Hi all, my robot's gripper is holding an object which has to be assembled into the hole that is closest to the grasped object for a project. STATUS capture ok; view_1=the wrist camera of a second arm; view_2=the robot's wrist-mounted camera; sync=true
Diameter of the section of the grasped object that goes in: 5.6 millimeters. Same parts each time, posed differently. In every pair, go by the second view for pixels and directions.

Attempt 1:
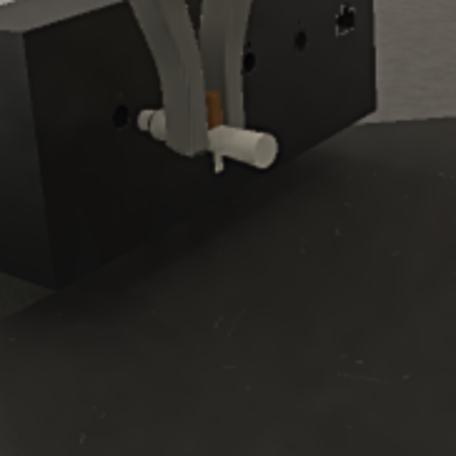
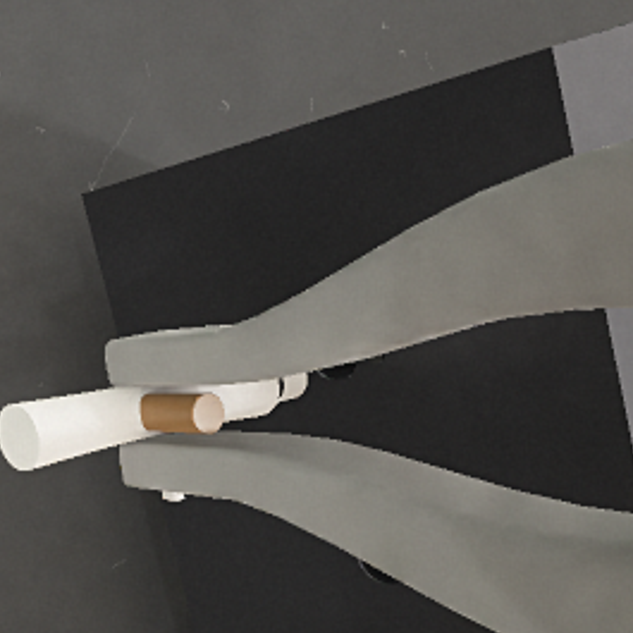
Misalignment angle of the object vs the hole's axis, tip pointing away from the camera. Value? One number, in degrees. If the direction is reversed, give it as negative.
2.7
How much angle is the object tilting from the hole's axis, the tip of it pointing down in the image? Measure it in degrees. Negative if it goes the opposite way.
7.5
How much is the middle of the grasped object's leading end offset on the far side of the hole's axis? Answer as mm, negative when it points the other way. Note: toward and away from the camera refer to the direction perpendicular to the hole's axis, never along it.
-0.3
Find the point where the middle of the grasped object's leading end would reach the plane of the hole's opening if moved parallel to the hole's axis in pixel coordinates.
(335, 358)

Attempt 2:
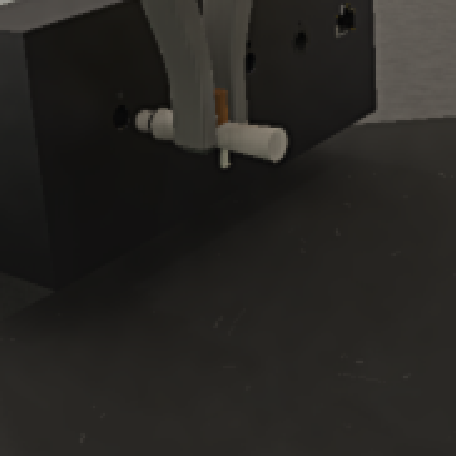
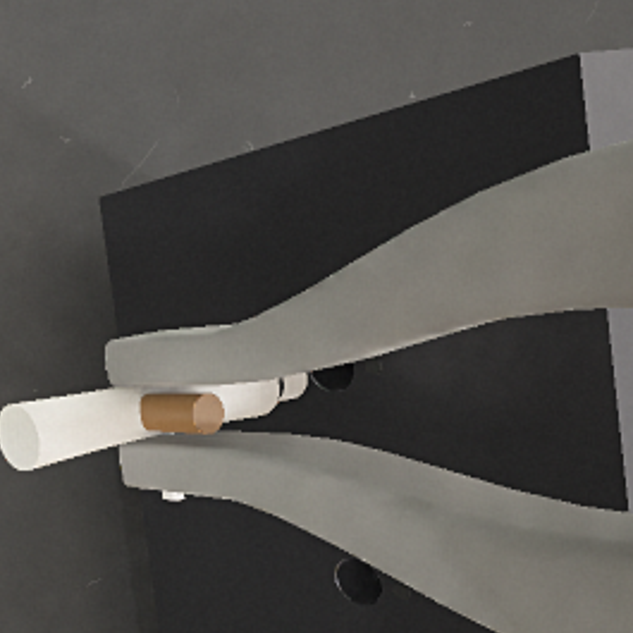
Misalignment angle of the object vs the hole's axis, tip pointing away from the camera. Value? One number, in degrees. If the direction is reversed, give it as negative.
0.0
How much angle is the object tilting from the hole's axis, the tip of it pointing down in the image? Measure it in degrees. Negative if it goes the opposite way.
0.0
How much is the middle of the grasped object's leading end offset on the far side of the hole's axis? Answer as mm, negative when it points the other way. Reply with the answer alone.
0.0
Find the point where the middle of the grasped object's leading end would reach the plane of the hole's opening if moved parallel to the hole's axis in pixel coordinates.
(331, 368)

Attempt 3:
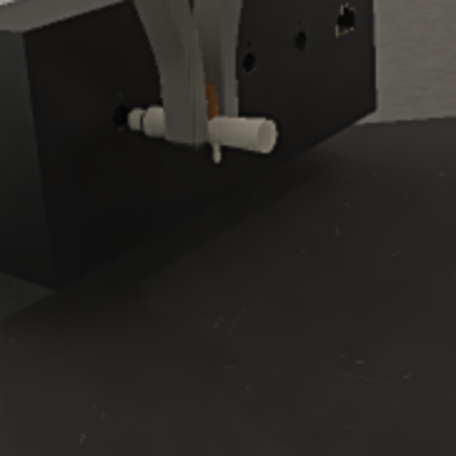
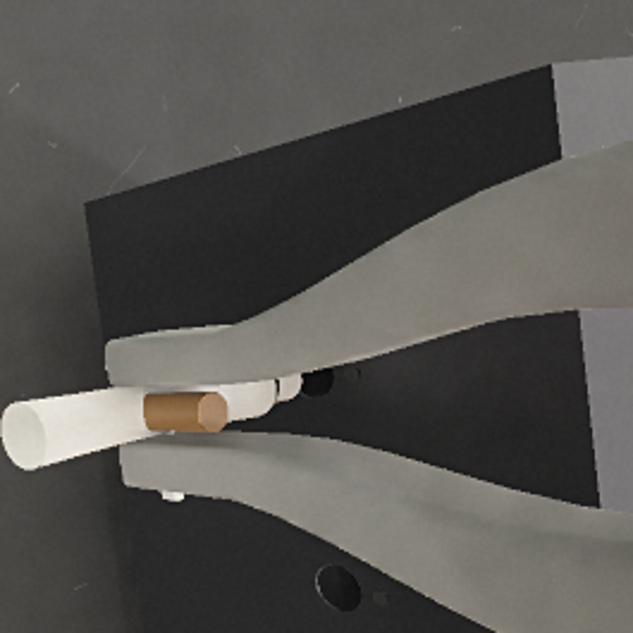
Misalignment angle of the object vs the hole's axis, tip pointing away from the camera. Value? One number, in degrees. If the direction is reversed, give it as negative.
2.6
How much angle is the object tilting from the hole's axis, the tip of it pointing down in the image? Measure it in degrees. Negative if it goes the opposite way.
0.1
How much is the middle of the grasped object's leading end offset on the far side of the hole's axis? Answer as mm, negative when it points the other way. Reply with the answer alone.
-0.2
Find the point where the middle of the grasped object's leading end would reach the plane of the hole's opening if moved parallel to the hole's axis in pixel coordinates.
(311, 373)
